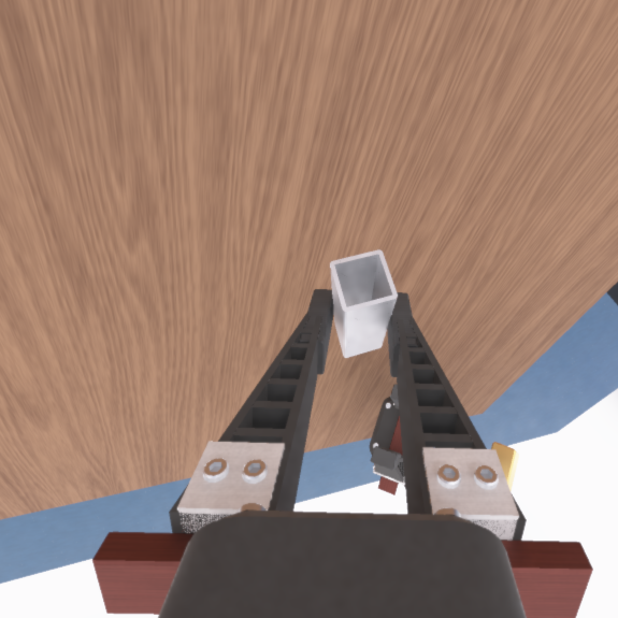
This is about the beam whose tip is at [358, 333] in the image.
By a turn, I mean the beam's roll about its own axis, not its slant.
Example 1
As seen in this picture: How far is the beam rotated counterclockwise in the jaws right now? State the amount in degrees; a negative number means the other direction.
19
